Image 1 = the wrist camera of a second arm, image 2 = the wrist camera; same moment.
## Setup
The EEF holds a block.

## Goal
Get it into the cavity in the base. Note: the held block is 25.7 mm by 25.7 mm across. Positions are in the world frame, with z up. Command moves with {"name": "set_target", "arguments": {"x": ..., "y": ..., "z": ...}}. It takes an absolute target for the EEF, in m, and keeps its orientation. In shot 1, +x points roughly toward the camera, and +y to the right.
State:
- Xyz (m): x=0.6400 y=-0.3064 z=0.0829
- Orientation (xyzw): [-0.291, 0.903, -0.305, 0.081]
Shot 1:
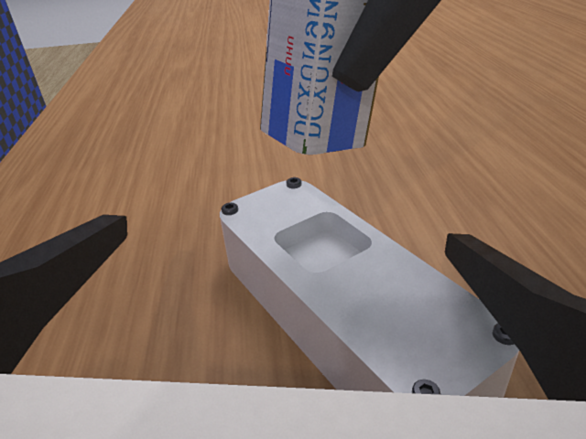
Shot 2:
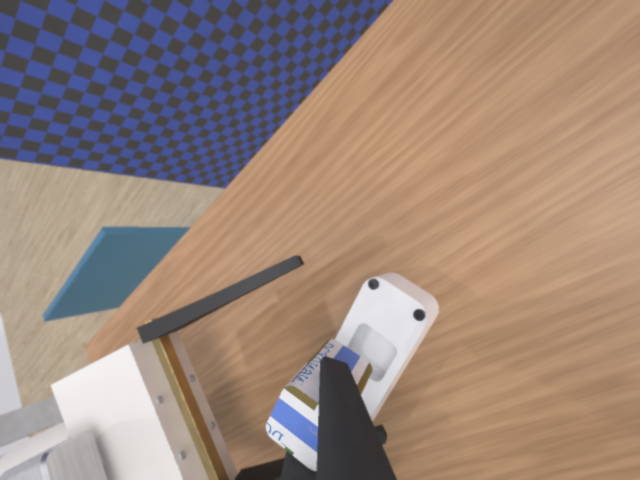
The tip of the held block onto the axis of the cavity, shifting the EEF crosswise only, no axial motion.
{"name": "set_target", "arguments": {"x": 0.6428, "y": -0.3045, "z": 0.0829}}
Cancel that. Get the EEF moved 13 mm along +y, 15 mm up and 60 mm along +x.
{"name": "set_target", "arguments": {"x": 0.7000, "y": -0.2934, "z": 0.0979}}
